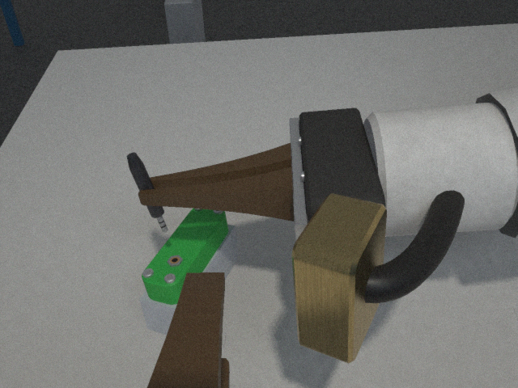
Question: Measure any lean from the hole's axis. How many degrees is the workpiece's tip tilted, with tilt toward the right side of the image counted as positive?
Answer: 6°
